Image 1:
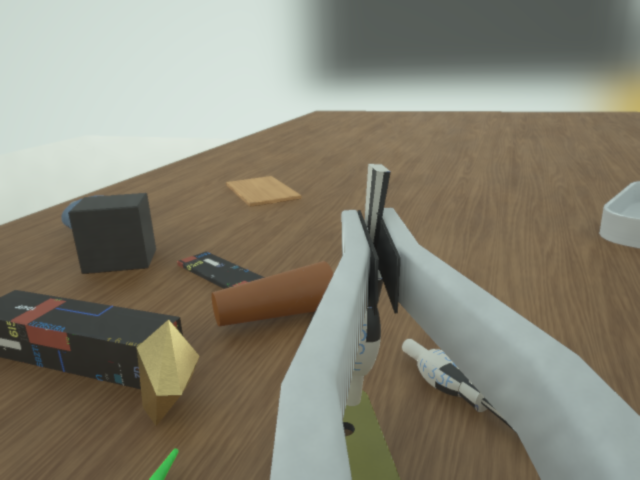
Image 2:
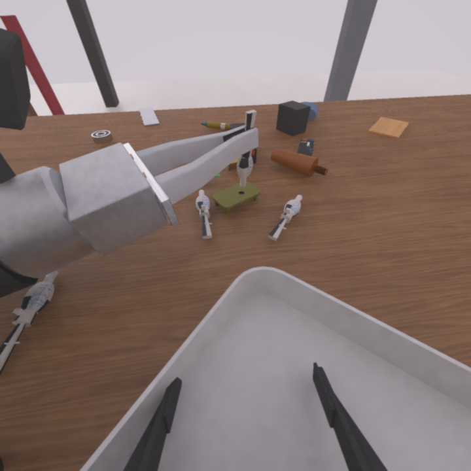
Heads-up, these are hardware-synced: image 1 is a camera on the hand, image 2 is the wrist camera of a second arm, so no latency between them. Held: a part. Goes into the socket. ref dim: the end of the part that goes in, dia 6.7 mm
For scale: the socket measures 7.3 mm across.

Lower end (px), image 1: (350, 400)
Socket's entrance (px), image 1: (344, 428)
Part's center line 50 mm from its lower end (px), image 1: (367, 264)
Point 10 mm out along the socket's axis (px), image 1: (343, 405)
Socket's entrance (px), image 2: (241, 192)
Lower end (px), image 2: (242, 185)
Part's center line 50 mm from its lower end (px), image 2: (247, 144)
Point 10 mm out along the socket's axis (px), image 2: (241, 185)
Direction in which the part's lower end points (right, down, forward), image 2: [-0.07, 0.62, 0.78]
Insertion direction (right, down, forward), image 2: [0.00, 0.70, 0.71]
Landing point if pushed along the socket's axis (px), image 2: (242, 194)
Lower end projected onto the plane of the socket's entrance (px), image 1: (351, 428)

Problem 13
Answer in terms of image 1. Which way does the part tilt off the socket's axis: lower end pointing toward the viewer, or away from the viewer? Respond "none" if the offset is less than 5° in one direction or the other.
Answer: none

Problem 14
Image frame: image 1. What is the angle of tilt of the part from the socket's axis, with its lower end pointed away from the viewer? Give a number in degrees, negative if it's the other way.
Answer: -1.2

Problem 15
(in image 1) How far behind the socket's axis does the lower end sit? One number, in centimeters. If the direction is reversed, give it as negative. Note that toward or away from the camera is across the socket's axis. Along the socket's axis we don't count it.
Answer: 0.01

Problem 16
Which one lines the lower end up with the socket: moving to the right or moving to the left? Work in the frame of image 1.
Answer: Left

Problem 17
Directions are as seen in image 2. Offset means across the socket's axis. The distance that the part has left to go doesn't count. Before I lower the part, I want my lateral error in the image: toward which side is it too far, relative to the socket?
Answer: The right.
